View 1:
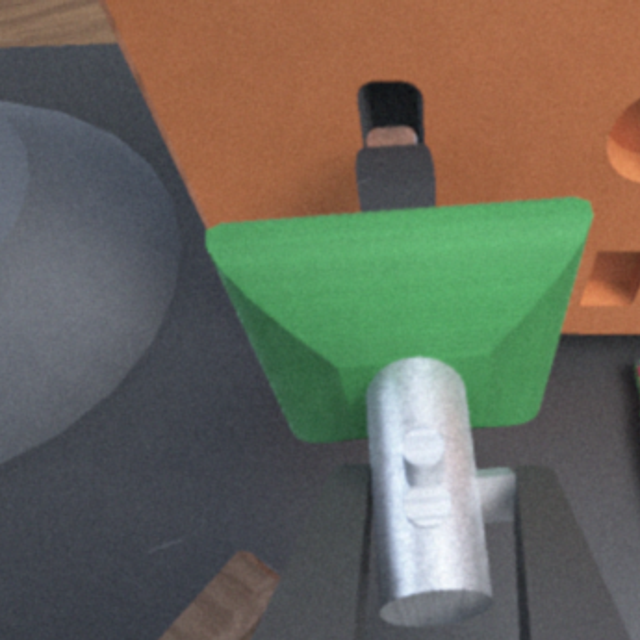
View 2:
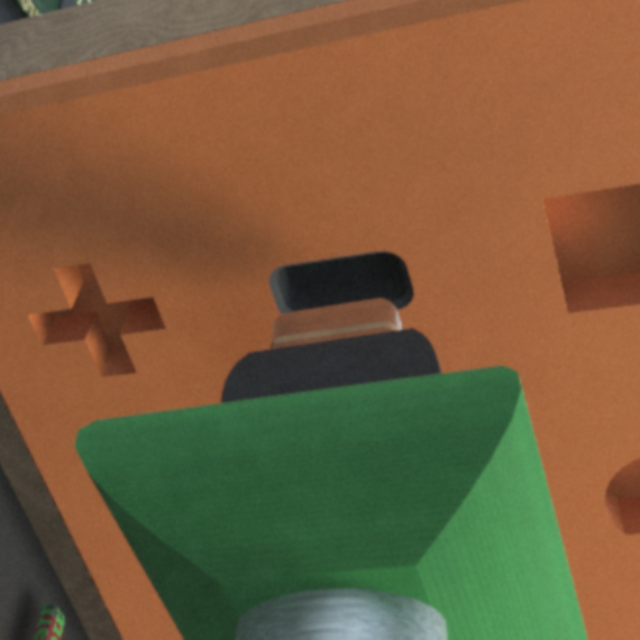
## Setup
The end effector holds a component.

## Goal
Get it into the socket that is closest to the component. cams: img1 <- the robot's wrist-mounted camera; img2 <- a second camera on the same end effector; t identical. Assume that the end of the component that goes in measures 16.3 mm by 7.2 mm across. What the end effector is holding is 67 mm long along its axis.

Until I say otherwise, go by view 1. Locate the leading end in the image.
(394, 169)

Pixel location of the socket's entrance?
(393, 134)

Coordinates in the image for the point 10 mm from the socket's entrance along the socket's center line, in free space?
(390, 183)

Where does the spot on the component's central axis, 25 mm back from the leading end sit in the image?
(406, 302)

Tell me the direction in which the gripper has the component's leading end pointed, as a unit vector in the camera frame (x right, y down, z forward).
[-0.10, -0.90, 0.41]

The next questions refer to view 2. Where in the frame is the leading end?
(337, 324)

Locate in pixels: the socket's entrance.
(340, 287)

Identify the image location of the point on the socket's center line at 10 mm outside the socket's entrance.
(335, 335)

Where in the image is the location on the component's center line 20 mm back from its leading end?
(338, 452)

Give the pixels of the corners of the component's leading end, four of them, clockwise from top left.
(272, 315), (390, 296), (402, 334), (287, 351)

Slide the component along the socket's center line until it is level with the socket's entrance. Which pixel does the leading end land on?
(340, 290)

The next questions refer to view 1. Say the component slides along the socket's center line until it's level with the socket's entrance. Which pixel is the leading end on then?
(395, 134)

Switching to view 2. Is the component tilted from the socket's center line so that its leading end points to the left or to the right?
left

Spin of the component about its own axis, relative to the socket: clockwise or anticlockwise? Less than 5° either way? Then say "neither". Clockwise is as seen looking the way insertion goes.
neither

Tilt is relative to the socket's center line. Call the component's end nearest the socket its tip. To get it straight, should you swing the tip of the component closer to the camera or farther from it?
farther

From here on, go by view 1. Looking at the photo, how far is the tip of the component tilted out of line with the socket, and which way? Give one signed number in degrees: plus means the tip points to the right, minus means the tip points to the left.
-6°

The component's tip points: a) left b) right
a
